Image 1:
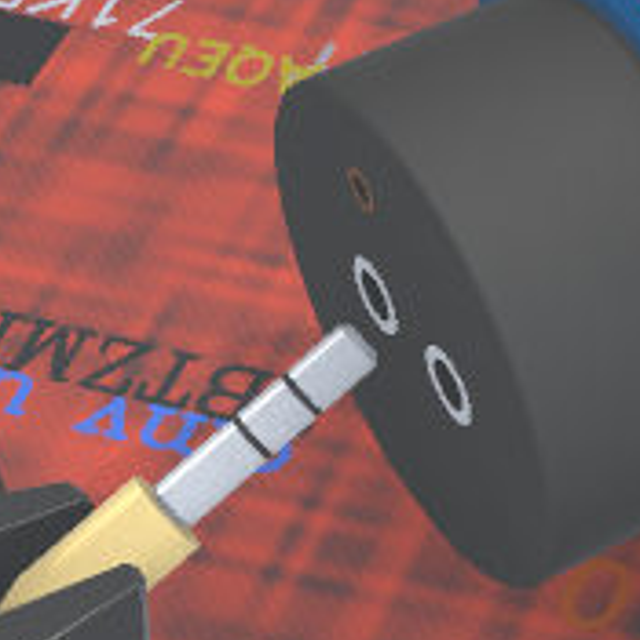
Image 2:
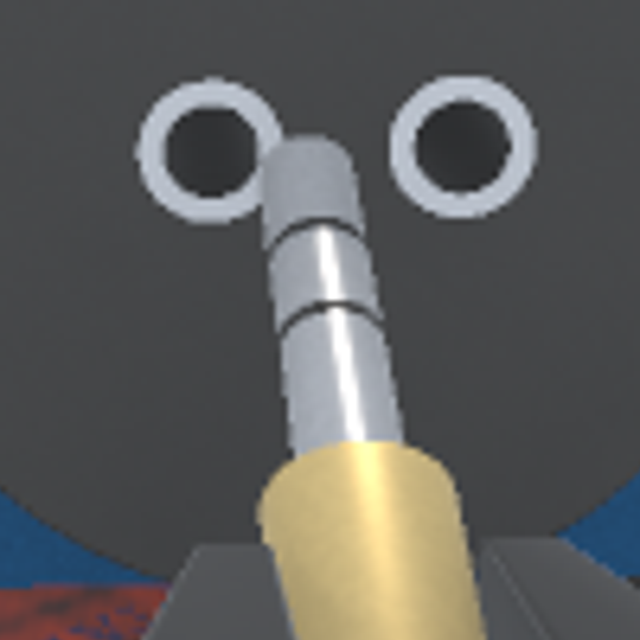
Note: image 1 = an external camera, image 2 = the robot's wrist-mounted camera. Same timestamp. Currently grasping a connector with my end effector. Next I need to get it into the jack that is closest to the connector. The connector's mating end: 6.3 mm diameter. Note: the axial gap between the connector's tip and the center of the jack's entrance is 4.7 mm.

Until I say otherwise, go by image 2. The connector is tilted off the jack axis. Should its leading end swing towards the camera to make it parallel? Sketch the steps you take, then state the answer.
If it were straight, the connector would be seen about 16° from end-on
It's seen about 40° from end-on
Its rear end leans 40 - 16 = 24° away from the camera, so its leading end points towards the camera
=> no

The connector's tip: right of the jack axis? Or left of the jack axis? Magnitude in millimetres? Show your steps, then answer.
Leading end at (303, 163), jack at (211, 151)
Gap along the axis ≈ 4.7 mm
Pushed straight in, it lands at (296, 146)
Its miss has a component of 83.3 px right
Scale that way ≈ 14.36 px/mm
Offset = 83.3 / 14.36 = 5.8 mm
=> right, 5.8 mm
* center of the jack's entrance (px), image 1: (375, 295)
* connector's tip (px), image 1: (364, 340)
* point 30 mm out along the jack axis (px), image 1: (143, 399)
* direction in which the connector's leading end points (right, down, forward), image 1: [0.74, -0.66, 0.09]
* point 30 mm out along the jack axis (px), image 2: (243, 287)
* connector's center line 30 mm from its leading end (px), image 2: (357, 508)
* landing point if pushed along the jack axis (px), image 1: (399, 324)

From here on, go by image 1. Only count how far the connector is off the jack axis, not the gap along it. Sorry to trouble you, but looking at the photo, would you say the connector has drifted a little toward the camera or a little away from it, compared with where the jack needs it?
toward

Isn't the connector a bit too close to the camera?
Yes
